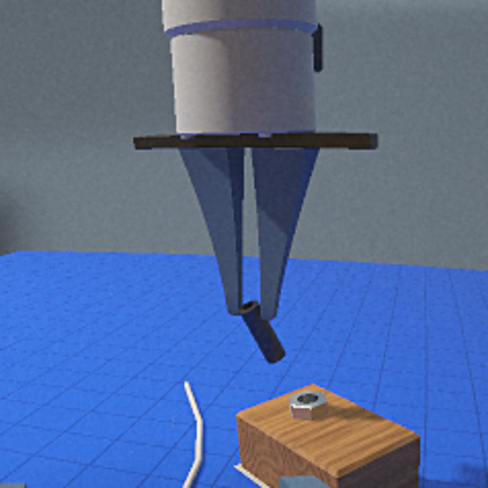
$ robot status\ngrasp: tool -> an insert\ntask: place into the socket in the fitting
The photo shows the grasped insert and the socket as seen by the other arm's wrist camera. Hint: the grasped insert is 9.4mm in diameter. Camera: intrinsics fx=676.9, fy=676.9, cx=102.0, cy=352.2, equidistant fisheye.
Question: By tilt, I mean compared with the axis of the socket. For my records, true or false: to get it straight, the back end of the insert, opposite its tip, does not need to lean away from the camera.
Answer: False
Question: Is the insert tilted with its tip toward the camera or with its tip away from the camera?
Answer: It's tilted 8° with its tip away from the camera.
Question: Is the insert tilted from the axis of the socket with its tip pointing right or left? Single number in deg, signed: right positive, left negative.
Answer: 20
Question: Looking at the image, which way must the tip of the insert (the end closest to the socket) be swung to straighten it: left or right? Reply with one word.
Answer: left
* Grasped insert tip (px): [276, 357]
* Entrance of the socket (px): [307, 398]
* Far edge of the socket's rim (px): [307, 394]
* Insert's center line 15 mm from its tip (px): [261, 329]
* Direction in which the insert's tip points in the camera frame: [0.53, 0.78, 0.33]
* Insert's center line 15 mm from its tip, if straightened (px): [273, 324]
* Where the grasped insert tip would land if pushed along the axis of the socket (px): [280, 397]
